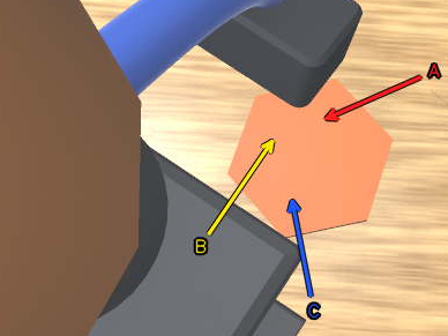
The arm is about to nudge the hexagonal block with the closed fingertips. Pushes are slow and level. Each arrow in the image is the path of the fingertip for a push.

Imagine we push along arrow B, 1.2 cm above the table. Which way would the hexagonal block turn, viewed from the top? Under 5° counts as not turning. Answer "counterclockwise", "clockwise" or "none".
clockwise
